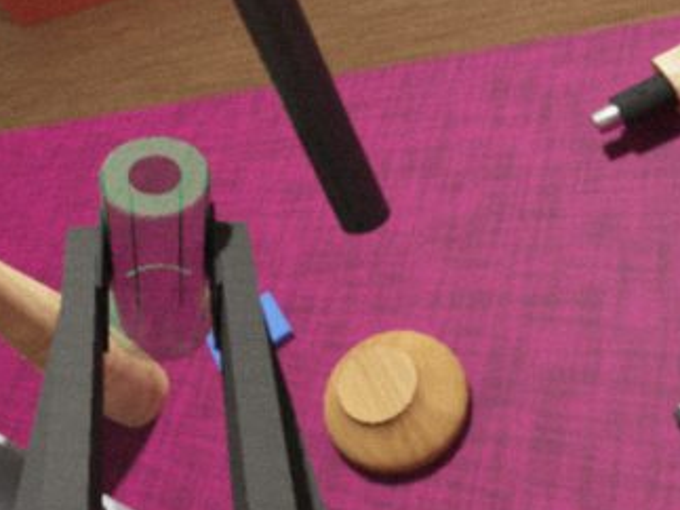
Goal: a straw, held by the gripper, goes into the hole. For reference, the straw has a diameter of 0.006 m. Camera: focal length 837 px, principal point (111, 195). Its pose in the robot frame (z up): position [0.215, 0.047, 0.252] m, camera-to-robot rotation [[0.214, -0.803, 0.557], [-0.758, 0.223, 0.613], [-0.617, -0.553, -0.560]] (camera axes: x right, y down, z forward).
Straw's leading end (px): (365, 218)
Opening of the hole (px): (154, 174)
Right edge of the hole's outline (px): (181, 177)
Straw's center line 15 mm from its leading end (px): (317, 113)
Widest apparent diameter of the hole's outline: 54 px
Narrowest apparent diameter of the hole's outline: 40 px
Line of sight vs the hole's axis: 42°
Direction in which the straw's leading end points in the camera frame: [0.48, 0.77, 0.42]
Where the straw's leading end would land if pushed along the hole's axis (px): (359, 241)
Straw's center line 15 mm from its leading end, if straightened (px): (389, 126)
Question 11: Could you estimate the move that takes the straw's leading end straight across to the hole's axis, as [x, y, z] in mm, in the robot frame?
[6.5, 22.1, 14.3]
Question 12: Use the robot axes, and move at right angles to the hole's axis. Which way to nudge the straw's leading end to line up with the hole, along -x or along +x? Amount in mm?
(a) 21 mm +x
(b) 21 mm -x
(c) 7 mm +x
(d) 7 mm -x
c
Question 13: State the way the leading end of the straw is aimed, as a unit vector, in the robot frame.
[-0.29, 0.07, -0.96]
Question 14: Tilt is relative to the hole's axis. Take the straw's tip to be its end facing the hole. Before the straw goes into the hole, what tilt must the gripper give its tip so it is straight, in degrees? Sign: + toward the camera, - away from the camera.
-15°
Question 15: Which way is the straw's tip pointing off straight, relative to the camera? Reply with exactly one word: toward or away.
toward
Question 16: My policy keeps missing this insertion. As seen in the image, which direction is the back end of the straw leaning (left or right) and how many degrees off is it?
Left, 28 degrees
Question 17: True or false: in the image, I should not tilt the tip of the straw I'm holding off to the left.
False
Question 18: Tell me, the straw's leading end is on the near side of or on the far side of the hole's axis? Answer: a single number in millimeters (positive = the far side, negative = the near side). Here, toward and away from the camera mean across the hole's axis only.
-8
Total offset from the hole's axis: 27 mm
